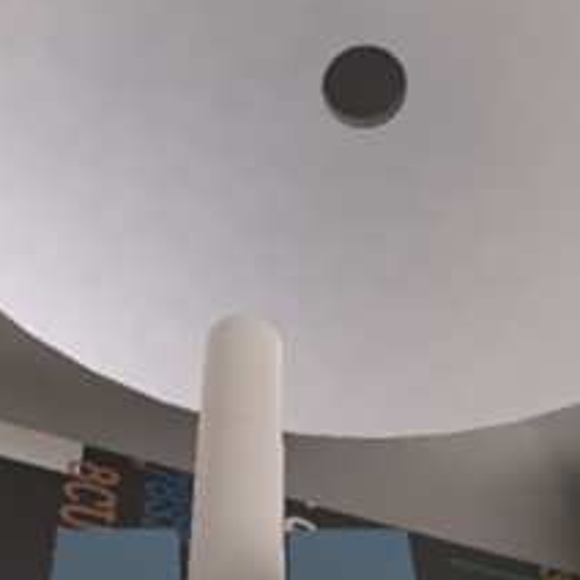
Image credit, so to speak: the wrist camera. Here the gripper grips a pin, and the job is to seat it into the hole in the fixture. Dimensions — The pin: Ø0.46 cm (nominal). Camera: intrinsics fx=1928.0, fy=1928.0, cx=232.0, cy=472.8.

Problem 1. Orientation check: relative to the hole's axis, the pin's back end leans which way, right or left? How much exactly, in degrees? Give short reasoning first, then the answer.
Tip at x=242, y=348
20 mm back along its center line: x=238, y=514
If it were straight, that would be at x=244, y=510
The difference has a component of 7.3 px left
At about 19.69 px/mm, that's 7.3 / 19.69 = 0.4 mm
Its back end leans asin(0.4 / 20) = 1° that way, so its tip points right
=> Left, 1°

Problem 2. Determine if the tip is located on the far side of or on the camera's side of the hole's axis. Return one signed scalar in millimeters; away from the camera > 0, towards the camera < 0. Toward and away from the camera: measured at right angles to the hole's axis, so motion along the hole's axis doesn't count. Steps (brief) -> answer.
Tip at x=242, y=348, hole at x=364, y=87
Gap along the axis ≈ 35.0 mm
Pushed straight in, it lands at x=240, y=160
Its miss has a component of 59.1 px away from the camera
Scale that way ≈ 12.86 px/mm
Offset = 59.1 / 12.86 = 4.6 mm
=> 4.6

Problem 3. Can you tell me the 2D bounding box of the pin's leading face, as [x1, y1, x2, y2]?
[204, 314, 280, 383]

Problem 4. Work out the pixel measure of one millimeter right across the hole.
13.5

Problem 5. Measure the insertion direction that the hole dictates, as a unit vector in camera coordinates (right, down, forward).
[0.00, -0.47, 0.89]

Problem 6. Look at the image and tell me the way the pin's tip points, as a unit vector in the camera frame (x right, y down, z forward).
[0.02, -0.48, 0.88]

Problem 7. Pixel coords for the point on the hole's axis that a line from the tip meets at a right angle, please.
x=400, y=259
